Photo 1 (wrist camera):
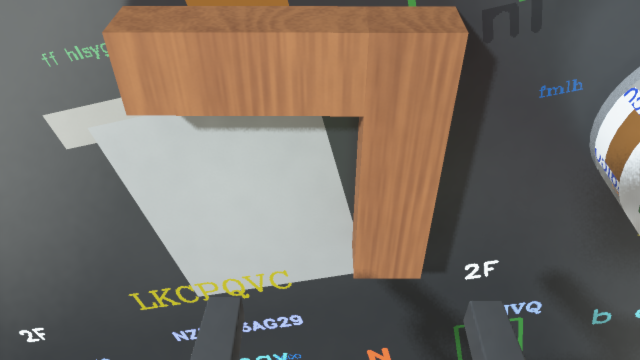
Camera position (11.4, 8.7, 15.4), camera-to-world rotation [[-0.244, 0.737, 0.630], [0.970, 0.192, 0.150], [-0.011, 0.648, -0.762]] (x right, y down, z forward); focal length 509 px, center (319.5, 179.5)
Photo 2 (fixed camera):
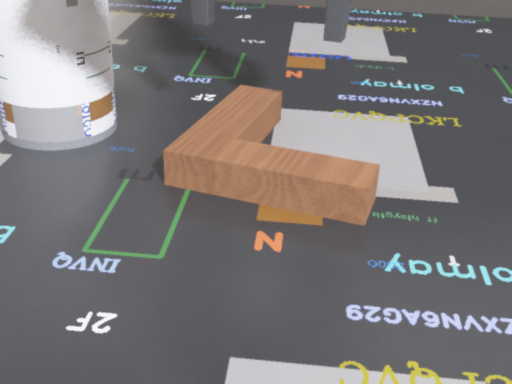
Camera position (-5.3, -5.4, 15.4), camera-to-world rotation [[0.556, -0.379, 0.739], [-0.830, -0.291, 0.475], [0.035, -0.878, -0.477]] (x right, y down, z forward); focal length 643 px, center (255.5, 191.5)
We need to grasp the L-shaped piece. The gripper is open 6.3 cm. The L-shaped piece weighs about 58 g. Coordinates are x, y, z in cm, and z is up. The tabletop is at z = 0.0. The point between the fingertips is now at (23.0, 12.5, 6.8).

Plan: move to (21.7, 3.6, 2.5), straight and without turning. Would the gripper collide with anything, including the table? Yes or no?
No
